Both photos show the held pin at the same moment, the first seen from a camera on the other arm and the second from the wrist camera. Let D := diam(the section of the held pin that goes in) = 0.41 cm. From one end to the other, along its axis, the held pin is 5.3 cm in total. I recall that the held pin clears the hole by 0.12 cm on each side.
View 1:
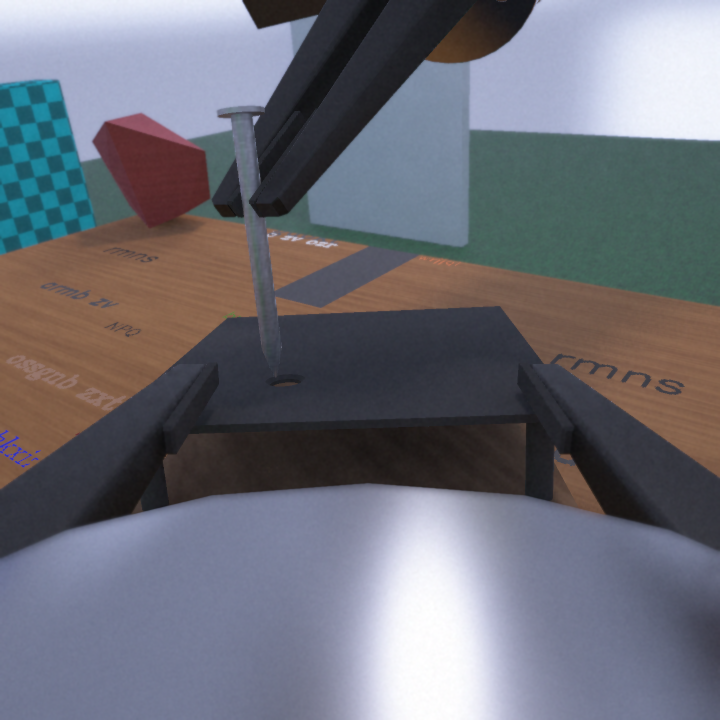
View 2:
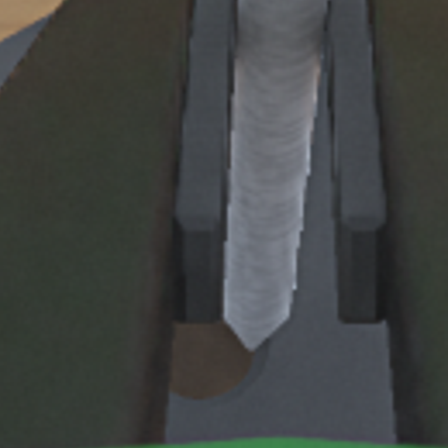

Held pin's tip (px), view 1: (275, 377)
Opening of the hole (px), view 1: (285, 380)
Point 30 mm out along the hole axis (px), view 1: (271, 234)
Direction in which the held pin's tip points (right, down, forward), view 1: [0.09, 0.97, 0.25]
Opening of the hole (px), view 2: (199, 342)
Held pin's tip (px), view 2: (251, 345)
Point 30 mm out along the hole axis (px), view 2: (182, 89)
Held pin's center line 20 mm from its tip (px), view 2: (265, 187)
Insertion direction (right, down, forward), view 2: [0.00, 0.54, 0.84]
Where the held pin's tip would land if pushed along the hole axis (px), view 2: (251, 346)
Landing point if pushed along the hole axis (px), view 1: (275, 377)

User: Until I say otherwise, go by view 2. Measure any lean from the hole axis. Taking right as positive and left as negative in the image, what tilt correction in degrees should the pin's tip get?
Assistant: 3°

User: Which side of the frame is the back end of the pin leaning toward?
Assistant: Right

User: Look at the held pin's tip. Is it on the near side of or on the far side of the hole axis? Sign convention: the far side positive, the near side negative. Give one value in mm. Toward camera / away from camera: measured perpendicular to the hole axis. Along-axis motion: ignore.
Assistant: -0.4
